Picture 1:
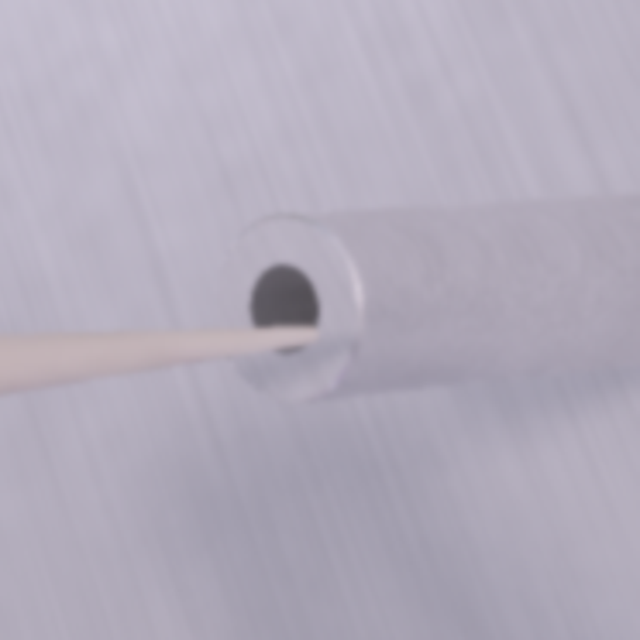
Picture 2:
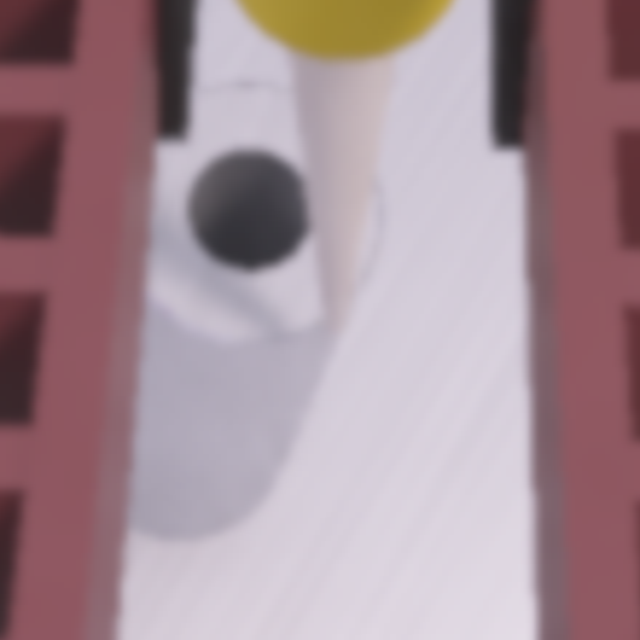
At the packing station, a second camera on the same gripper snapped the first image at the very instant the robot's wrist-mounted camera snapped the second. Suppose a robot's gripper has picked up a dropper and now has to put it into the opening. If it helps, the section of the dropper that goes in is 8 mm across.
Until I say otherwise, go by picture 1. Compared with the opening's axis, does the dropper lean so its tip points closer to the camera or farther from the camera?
Closer
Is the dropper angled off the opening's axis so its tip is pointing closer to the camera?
Yes
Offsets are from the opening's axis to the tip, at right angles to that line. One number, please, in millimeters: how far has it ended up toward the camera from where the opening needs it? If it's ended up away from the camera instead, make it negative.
+11.7 mm
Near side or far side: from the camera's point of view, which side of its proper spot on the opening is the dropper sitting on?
Near side
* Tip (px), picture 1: (313, 334)
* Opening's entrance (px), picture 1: (284, 308)
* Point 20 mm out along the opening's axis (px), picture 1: (135, 321)
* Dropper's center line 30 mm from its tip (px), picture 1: (36, 361)
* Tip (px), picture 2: (335, 324)
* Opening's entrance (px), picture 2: (250, 209)
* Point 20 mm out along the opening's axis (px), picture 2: (278, 119)
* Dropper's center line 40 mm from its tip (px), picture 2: (342, 58)
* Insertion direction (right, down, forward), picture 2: [-0.14, 0.48, 0.87]
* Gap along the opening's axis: 8.6 mm
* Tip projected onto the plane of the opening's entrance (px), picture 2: (321, 357)
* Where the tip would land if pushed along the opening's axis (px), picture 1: (377, 328)
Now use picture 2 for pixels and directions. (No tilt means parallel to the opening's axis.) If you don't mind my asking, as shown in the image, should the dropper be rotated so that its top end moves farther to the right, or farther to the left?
Its top end should move 8.3° farther to the right.
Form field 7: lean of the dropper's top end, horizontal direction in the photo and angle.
Left, 8.3°
